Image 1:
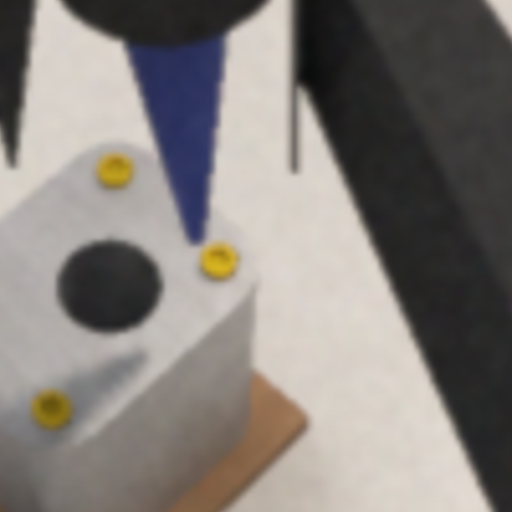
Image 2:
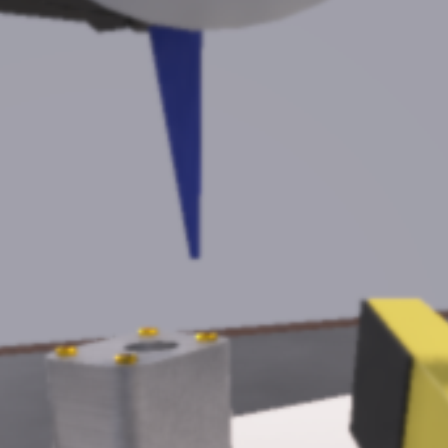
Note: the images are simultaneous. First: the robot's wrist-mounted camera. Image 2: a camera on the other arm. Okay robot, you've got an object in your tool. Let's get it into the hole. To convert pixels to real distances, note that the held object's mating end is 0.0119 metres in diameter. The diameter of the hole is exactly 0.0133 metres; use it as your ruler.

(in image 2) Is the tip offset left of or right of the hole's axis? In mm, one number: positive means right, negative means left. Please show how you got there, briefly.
Tip at (195,258), hole at (151,346)
Gap along the axis ≈ 20.1 mm
Pushed straight in, it lands at (199,345)
Its miss has a component of 47.8 px right
Scale that way ≈ 4.32 px/mm
Offset = 47.8 / 4.32 = 11.1 mm
=> 11.1

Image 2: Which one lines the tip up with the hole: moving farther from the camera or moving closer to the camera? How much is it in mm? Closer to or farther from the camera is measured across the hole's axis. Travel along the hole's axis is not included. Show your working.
Image 2: tip at (195,258), hole at (151,346)
Image 1: tip at (196,236), hole at (109,286)
Let g be the gap along the axis, d the offset away from image 2's camera, and s the offset to the right in image 2
s ≈ 11.1 mm
In image 2 it looks 19.2 mm out along the axis: 0.98 g + 0.18 d = 19.2
In image 1 it looks 4.3 mm out along the axis: 0.43 g + 0.88 d - 0.2 s = 4.3
Solving: g = 20.0 mm, d = -2.4 mm
=> farther, 2.4 mm

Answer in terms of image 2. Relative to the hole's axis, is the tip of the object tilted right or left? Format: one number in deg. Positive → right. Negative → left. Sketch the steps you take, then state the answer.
Tip at (195,258)
30 mm back along its center line: (183,122)
If it were straight, that would be at (189,121)
The difference has a component of 5.8 px left
At about 4.56 px/mm, that's 5.8 / 4.56 = 1.3 mm
Its upper end leans asin(1.3 / 30) = 2° that way, so its tip points right
=> 2
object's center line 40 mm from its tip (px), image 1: (174,27)
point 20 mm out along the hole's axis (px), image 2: (146,260)
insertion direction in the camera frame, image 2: [0.06, 0.97, 0.21]
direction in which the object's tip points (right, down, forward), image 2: [0.10, 0.97, 0.20]
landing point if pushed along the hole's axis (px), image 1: (197,311)

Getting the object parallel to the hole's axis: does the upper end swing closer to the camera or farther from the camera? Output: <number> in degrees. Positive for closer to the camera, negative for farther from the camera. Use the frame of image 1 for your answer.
1
